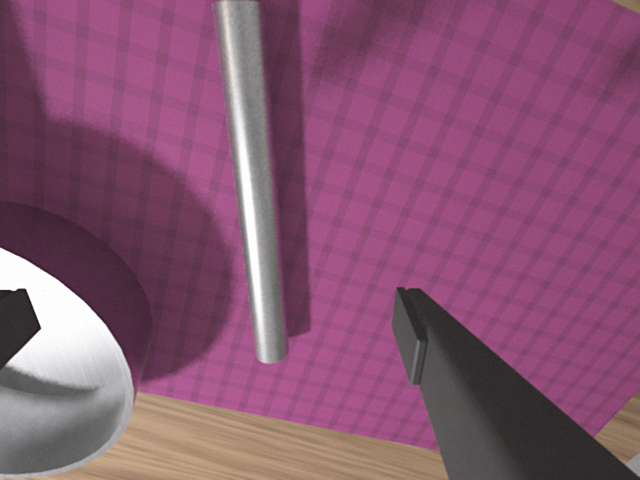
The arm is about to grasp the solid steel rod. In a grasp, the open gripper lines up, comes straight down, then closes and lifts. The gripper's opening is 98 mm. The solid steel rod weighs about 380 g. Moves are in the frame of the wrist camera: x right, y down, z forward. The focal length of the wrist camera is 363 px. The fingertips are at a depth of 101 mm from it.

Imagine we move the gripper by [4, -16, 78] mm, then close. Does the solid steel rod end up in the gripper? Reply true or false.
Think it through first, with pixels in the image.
Open fingertips: [170, 244] and [369, 245]
Their height above the table: 9 mm
Way in: clear.
The fingers overlap it by 10 mm from their tips.
Width at the pads: 19 mm
Once gripped, the pads press on it head-on.
Weight: about 380 g
Center of mass: [259, 214], 17 mm horizontally from the middle of where it's gripped
The pads can hold that.
Answer: true
